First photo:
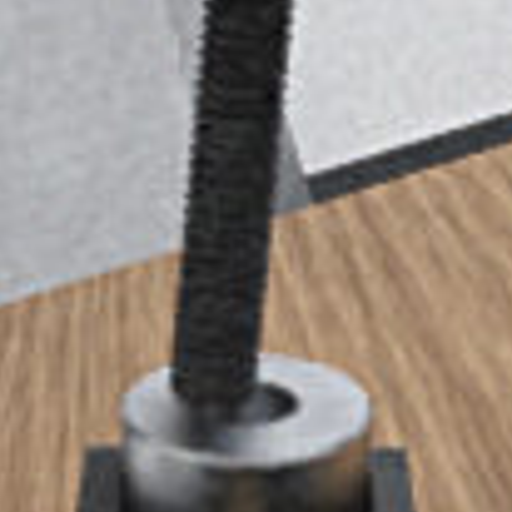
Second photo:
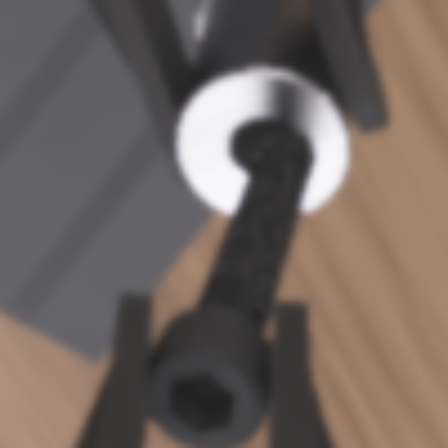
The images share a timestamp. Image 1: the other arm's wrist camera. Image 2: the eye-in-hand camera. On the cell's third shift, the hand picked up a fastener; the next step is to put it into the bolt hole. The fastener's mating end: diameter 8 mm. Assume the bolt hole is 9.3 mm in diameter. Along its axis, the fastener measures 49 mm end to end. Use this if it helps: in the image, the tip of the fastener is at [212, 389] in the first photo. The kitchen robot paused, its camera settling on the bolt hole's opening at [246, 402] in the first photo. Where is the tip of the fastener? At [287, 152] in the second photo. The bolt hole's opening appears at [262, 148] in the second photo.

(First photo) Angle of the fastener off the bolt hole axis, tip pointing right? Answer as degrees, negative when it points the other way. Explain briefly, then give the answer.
Tip at [212, 389]
30 mm back along its center line: [243, 61]
If it were straight, that would be at [214, 51]
The difference has a component of 29.5 px right
At about 11.83 px/mm, that's 29.5 / 11.83 = 2.5 mm
Its tail end leans asin(2.5 / 30) = 5° that way, so its tip points left
So: -5

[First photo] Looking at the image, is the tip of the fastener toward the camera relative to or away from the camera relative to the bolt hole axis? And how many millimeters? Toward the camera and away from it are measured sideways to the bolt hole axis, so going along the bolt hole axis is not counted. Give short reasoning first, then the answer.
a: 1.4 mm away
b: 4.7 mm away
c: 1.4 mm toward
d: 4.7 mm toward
The first photo: tip at [212, 389], bolt hole at [246, 402]
The second photo: tip at [287, 152], bolt hole at [262, 148]
Let g be the gap along the axis, d the offset away from the first photo's camera, and s the offset to the right in the first photo
s ≈ -3.0 mm
In the first photo it looks 1.1 mm out along the axis: 0.91 g + 0.41 d = 1.1
In the second photo it looks 0.1 mm out along the axis: 0.53 g + 0.74 d + 0.41 s = 0.1
Solving: g = 0.6 mm, d = 1.4 mm
So: a

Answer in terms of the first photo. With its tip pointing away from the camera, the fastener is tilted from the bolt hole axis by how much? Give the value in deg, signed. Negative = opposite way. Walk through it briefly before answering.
If it were straight, the fastener would be seen about 66° from end-on
It's seen about 61° from end-on
Its tail end leans 66 - 61 = 5° toward the camera, so its tip points away from the camera
So: 5

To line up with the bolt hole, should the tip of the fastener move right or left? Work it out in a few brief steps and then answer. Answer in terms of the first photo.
Tip at [212, 389], bolt hole at [246, 402]
Gap along the axis ≈ 0.6 mm
Pushed straight in, it lands at [212, 395]
Its miss has a component of 34.3 px left
Scale that way ≈ 11.52 px/mm
Offset = 34.3 / 11.52 = 3.0 mm
So: right
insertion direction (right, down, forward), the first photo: [-0.01, 0.99, 0.10]
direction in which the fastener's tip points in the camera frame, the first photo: [-0.09, 0.98, 0.19]
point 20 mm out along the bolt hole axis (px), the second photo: [249, 242]
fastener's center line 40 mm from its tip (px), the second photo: [221, 345]
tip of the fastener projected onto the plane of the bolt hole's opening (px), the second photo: [288, 149]
